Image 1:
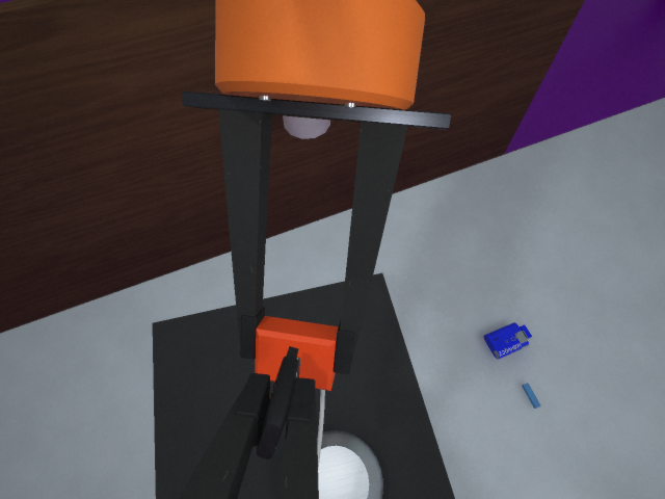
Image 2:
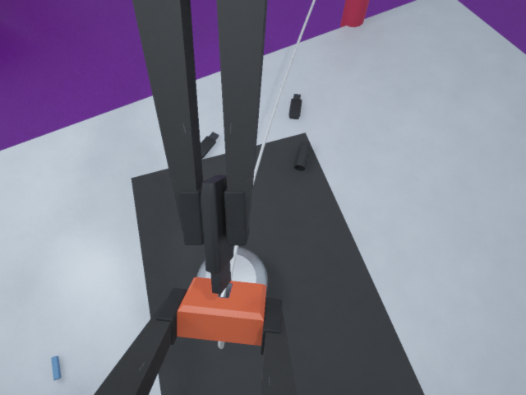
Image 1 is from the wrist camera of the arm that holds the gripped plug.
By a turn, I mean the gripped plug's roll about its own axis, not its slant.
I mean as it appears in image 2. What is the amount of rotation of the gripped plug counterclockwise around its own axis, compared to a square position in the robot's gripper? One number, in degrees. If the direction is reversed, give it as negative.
-14

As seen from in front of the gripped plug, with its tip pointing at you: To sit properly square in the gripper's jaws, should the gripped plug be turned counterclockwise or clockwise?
clockwise

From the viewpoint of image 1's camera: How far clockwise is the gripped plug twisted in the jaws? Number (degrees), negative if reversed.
14
